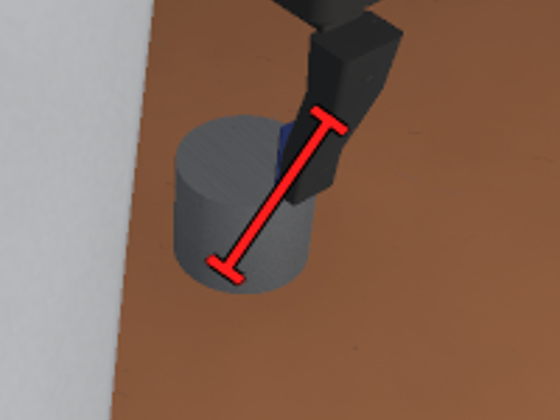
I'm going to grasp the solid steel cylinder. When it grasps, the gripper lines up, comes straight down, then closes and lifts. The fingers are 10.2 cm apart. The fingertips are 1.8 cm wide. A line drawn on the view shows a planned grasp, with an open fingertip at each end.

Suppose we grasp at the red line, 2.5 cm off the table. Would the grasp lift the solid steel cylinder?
Yes.
